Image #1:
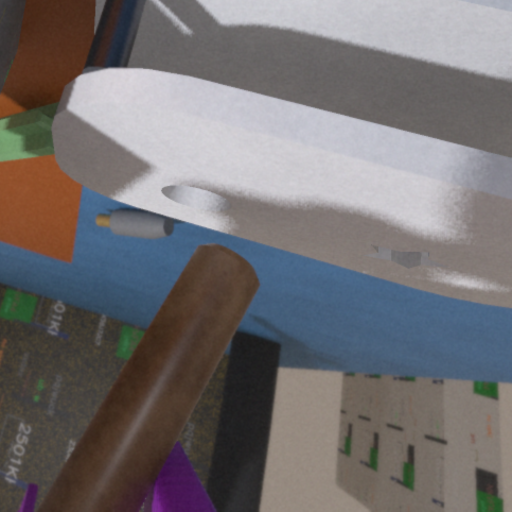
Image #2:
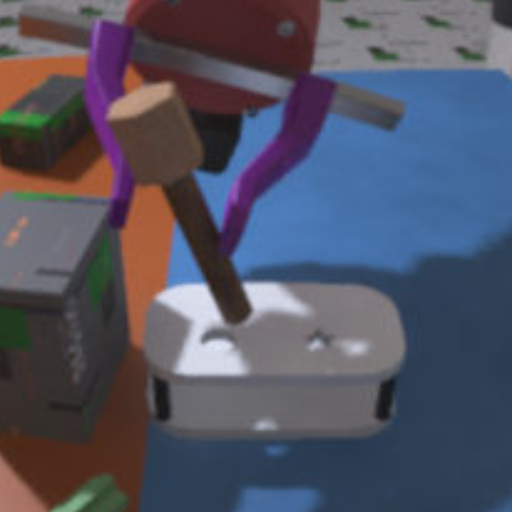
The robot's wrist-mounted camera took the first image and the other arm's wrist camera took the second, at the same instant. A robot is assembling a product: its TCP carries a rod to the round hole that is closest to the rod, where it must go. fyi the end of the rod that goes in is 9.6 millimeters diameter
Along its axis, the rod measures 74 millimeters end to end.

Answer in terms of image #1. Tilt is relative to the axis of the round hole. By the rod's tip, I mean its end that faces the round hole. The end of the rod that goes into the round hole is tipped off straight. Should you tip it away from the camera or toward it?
toward
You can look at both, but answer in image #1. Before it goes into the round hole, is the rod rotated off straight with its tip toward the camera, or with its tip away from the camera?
It's rotated with its tip away from the camera.
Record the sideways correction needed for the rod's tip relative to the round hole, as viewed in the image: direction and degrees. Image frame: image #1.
Left, 19°
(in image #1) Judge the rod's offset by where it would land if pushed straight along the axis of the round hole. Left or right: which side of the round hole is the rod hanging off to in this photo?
right
